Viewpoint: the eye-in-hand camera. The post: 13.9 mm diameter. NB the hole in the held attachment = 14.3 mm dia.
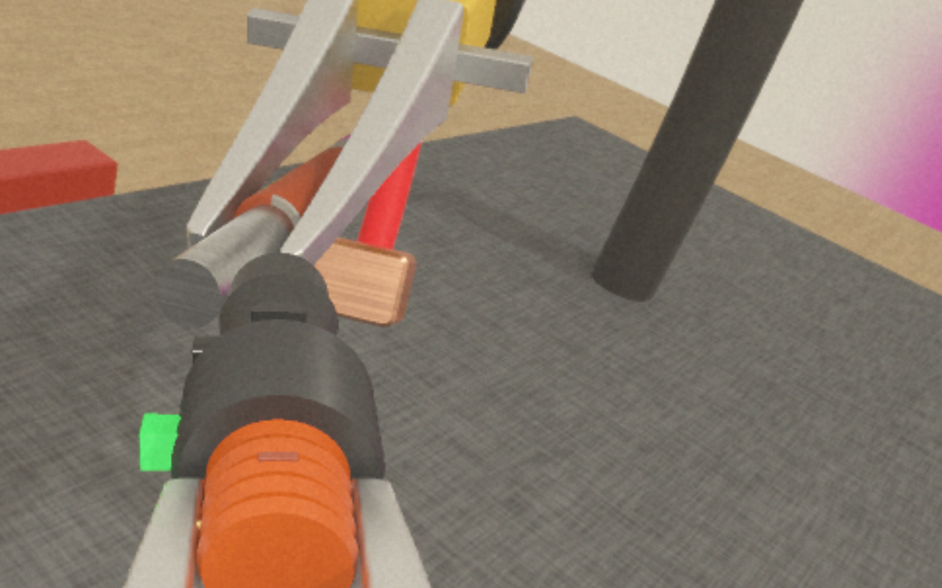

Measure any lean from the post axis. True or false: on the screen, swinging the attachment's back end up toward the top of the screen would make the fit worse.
False

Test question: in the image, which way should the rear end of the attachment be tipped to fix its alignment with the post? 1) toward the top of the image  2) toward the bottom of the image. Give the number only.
1

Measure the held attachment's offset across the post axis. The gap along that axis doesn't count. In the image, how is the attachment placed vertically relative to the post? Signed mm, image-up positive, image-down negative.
+3 mm

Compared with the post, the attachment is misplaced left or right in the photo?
Right

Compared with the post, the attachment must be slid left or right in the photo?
Left

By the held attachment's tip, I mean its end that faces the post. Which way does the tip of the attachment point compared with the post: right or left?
Left

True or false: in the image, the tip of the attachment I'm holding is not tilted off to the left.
False
